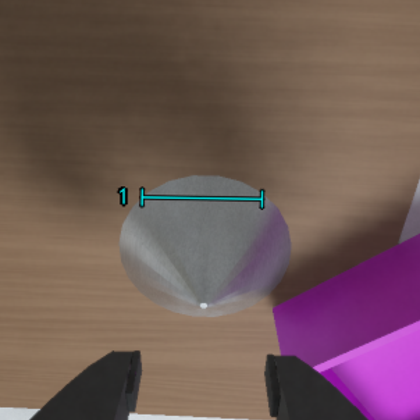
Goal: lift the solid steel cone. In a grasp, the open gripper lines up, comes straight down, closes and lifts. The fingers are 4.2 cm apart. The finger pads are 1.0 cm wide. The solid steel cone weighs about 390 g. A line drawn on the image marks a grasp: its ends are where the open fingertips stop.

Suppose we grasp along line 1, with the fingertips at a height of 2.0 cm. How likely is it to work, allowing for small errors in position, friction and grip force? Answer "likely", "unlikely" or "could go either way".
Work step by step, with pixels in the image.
Open fingertips: [142, 197] and [262, 199]
Way in: clear.
Between the pads: nothing. They close 1.5 cm short of it.
Answer: unlikely
